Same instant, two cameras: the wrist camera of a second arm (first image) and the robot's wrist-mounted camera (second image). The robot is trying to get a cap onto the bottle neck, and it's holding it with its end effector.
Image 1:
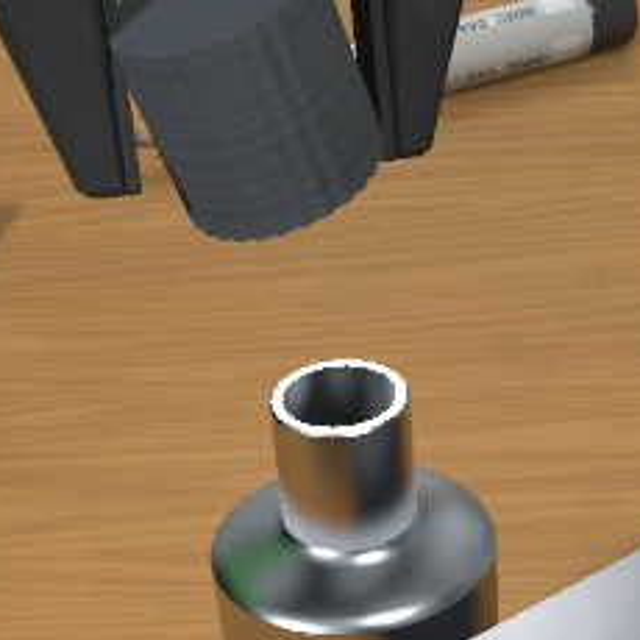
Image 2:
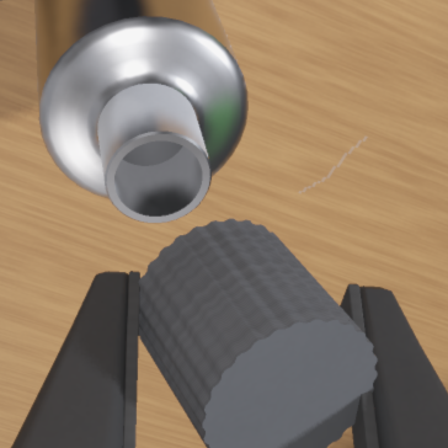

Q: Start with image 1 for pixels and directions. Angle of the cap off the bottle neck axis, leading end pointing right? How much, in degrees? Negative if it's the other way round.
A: 15

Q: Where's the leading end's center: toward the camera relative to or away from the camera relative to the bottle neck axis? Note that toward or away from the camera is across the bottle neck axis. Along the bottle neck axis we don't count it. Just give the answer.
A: Toward

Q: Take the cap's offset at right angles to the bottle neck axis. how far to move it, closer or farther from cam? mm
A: farther, 1.0 mm

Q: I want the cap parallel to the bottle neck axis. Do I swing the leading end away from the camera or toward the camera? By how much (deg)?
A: Toward, 6 degrees

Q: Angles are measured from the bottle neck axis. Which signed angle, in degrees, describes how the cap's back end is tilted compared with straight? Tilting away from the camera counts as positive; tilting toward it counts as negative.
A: -6°
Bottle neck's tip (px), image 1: [339, 395]
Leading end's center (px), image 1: [285, 175]
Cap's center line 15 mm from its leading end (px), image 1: [226, 32]
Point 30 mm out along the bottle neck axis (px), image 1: [313, 115]
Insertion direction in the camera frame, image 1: [0.08, 0.76, 0.65]
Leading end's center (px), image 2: [211, 292]
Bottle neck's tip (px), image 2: [158, 179]
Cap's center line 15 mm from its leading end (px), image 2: [273, 375]
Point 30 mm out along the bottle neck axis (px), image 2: [189, 320]
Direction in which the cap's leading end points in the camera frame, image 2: [-0.33, -0.47, 0.82]
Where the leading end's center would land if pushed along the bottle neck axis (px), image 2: [182, 179]
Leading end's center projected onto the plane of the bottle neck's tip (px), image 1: [309, 404]
